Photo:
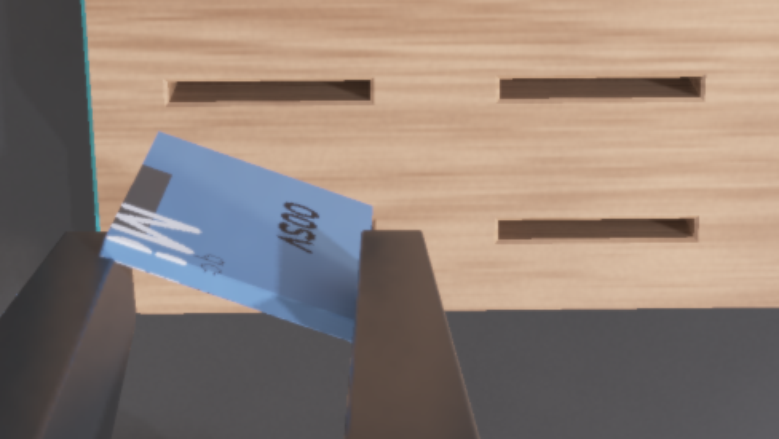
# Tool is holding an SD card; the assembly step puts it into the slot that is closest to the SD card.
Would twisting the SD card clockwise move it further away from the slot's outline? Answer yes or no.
Yes
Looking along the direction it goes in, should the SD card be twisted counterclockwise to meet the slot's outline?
Yes.
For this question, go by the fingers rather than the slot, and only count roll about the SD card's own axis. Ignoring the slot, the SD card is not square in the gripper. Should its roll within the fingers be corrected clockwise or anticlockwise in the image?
Anticlockwise
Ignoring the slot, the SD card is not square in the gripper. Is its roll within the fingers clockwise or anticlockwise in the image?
Clockwise
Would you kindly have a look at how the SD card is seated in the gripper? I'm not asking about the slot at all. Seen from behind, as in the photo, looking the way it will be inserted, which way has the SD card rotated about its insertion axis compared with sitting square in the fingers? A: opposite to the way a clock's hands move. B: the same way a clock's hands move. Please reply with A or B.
B
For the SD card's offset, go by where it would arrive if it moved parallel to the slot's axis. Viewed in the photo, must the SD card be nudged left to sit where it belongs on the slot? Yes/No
Yes
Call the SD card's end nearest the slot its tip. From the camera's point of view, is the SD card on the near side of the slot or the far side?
The far side.
